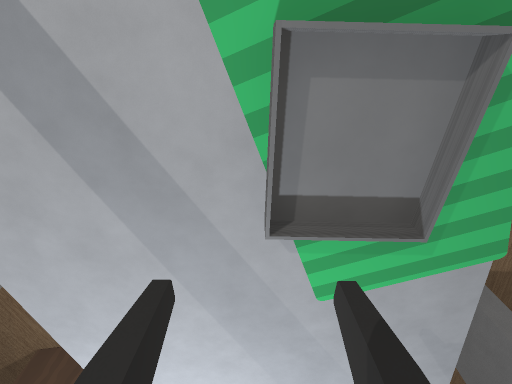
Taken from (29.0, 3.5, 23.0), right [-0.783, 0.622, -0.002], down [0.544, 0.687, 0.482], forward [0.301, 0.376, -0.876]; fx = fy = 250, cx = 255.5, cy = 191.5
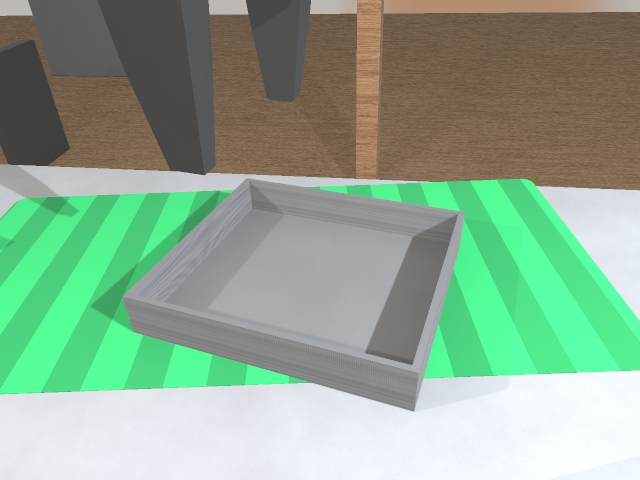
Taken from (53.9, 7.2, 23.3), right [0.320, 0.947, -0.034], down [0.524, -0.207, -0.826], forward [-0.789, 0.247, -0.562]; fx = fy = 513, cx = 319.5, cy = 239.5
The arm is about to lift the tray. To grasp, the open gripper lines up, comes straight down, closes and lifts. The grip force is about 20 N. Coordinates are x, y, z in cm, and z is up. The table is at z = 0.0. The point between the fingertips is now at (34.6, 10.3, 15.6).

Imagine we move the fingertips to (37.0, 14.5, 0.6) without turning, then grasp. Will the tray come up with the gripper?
Yes.

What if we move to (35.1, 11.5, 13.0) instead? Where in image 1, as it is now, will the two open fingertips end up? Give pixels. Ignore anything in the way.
(196, 265) and (323, 267)

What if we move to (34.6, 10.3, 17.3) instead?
(159, 327) and (348, 328)
